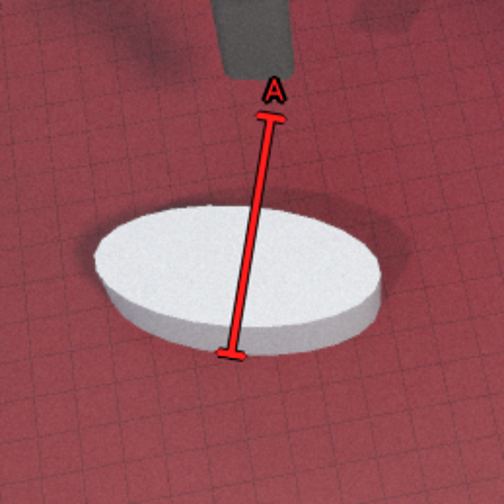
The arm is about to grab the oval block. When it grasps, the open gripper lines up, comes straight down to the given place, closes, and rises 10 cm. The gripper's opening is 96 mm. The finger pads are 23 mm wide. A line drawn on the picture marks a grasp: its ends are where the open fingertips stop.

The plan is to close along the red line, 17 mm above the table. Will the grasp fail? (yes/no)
no
